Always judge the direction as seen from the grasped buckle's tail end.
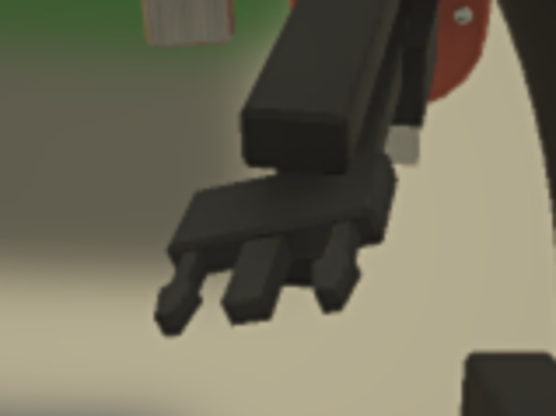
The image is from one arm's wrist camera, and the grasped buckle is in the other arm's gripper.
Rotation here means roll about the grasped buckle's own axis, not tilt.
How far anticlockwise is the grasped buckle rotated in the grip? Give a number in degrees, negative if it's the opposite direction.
-19

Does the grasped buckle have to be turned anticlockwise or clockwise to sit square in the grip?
anticlockwise
